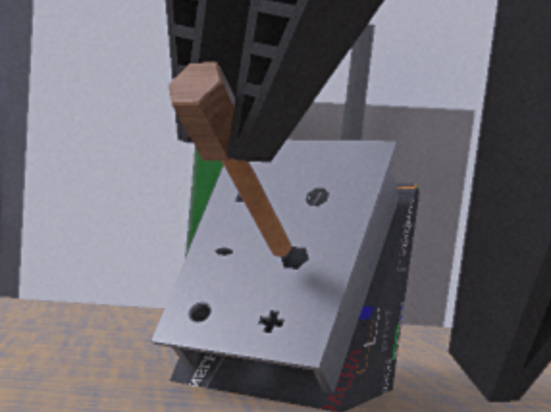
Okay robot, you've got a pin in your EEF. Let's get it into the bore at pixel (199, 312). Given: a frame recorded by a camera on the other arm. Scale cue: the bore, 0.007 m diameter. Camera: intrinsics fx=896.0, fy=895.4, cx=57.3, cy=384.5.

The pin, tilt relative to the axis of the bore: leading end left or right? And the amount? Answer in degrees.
2° right

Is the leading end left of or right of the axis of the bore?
right

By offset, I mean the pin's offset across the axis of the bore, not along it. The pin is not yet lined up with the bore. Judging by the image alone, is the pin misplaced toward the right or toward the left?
Toward the right

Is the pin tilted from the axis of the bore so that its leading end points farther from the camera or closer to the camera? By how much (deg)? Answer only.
1° closer
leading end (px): [281, 247]
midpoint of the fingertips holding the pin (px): [223, 151]
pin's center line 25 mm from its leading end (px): [254, 197]
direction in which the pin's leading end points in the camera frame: [0.49, 0.46, 0.75]
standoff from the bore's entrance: 11.0 mm
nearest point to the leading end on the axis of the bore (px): [188, 293]
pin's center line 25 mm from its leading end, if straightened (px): [258, 196]
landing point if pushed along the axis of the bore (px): [290, 268]
